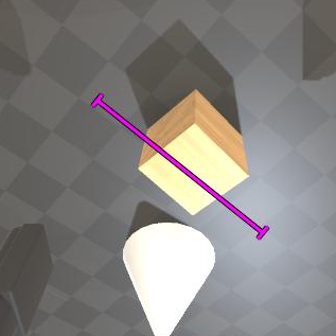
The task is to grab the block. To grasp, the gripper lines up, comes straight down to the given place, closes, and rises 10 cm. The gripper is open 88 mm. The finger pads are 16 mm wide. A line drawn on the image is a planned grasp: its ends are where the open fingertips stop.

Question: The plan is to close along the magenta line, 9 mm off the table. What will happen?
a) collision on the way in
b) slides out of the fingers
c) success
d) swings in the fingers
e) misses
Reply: c
